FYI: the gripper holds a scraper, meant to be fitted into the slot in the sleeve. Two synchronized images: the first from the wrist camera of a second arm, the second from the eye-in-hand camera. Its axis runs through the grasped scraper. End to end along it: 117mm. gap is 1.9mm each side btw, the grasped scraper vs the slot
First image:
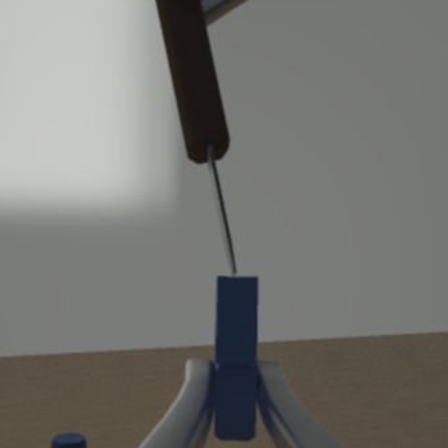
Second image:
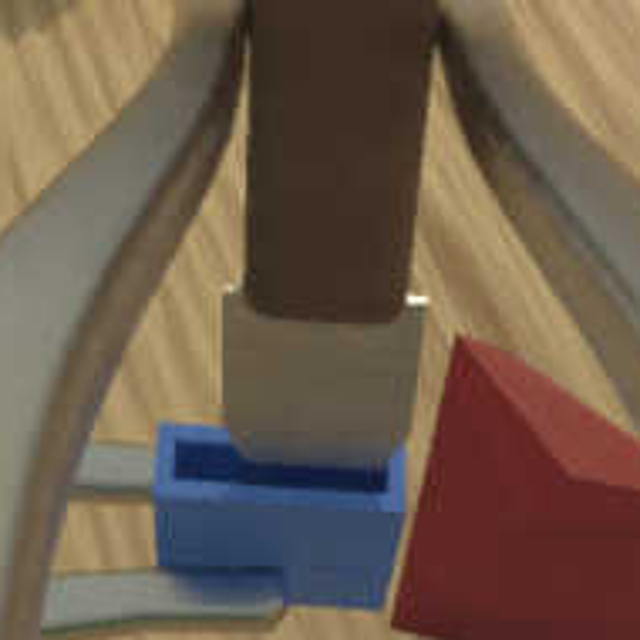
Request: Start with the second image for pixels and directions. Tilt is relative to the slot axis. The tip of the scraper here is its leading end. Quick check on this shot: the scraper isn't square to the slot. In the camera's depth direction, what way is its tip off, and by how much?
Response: Toward the camera, 12.7°
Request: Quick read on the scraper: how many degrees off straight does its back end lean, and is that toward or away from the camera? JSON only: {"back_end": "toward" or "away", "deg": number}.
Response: {"back_end": "away", "deg": 12.7}
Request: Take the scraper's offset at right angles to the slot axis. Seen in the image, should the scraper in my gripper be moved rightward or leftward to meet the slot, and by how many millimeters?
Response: Leftward, 4.2 mm
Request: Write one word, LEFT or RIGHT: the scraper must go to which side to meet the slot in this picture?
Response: LEFT
